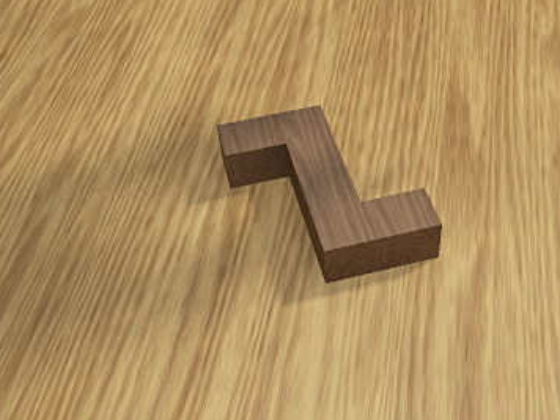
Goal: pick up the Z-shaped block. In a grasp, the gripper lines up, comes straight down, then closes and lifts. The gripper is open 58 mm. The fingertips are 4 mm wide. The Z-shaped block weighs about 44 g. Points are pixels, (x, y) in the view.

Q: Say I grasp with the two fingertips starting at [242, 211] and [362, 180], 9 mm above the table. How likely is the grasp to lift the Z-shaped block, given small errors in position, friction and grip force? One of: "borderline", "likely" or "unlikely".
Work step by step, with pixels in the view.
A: Way in: clear.
The fingers overlap it by 13 mm from their tips.
Width at the pads: 22 mm
Once gripped, the pads press on it head-on.
Weight: about 44 g
Center of mass: [322, 188], 0 mm horizontally from the middle of where it's gripped
The pads can hold that.
Answer: likely
